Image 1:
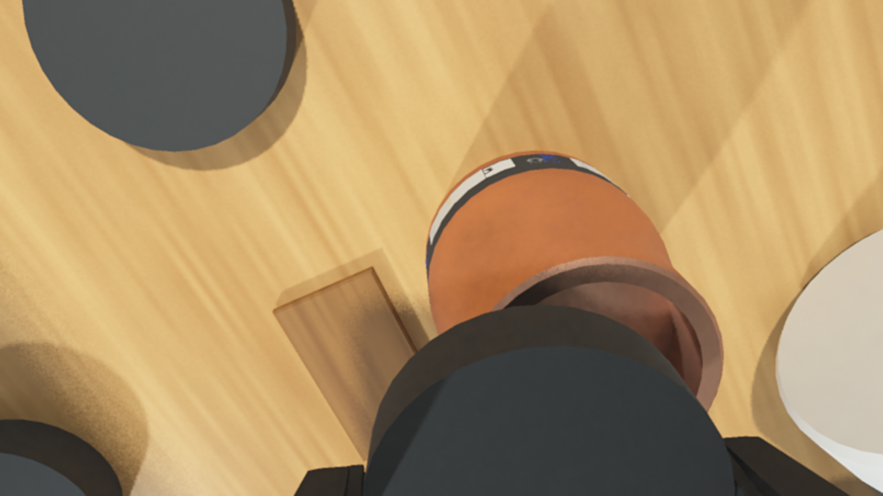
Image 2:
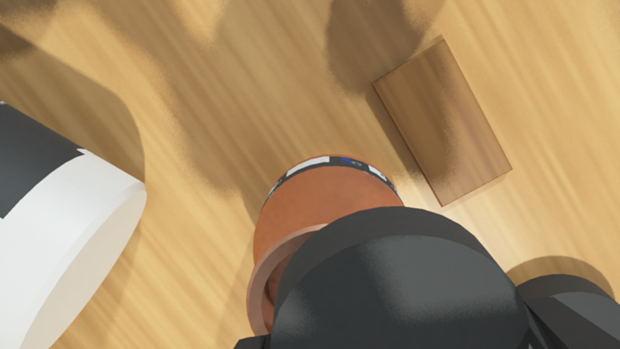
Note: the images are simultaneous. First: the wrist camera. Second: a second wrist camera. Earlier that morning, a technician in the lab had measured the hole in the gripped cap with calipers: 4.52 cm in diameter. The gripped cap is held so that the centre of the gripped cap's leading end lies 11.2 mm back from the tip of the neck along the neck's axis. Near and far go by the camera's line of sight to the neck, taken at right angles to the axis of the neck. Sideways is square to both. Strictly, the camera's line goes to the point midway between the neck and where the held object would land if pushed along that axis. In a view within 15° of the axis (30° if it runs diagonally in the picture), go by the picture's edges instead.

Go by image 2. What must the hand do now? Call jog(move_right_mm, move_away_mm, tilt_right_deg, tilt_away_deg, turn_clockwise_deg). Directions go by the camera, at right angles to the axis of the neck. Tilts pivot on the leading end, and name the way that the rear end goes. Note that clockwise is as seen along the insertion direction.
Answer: jog(-12.3, 5.4, -3, -4, 0)
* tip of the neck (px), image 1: (595, 381)
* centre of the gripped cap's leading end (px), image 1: (533, 454)
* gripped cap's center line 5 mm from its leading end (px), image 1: (538, 474)
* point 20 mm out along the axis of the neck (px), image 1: (635, 461)
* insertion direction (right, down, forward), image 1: [-0.06, -0.36, 0.93]
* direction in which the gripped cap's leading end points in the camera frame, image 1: [-0.01, -0.30, 0.95]
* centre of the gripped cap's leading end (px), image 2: (387, 310)
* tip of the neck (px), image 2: (334, 308)
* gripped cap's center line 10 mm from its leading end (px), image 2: (396, 340)
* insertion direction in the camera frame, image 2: [0.05, -0.26, 0.96]
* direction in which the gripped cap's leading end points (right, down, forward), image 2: [-0.01, -0.32, 0.95]
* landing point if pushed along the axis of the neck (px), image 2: (382, 284)
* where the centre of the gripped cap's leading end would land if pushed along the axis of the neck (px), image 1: (520, 410)
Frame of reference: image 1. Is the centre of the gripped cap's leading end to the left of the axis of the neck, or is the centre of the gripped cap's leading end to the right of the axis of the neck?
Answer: left
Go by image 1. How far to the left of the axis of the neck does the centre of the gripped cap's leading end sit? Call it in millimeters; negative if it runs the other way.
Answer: +13.4
